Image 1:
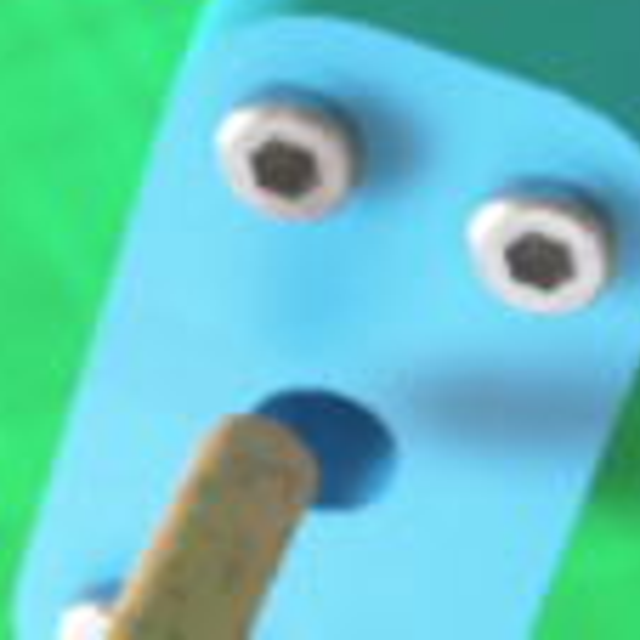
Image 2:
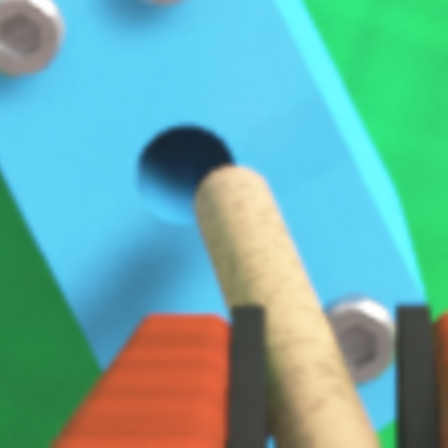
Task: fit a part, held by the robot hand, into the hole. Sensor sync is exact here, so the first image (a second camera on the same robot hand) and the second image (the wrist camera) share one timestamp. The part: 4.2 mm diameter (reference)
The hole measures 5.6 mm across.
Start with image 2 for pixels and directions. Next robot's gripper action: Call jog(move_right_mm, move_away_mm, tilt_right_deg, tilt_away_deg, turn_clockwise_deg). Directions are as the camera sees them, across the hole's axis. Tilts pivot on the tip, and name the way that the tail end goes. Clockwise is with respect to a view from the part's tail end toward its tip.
jog(-2.4, -0.7, -6, 0, 0)
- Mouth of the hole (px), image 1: [320, 450]
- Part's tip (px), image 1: [258, 462]
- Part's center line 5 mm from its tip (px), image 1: [211, 561]
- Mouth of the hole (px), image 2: [186, 174]
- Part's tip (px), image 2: [232, 203]
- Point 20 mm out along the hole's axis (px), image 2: [190, 325]
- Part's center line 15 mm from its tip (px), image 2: [276, 317]
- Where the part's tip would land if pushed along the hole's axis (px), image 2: [230, 183]
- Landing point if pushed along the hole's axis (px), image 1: [278, 399]
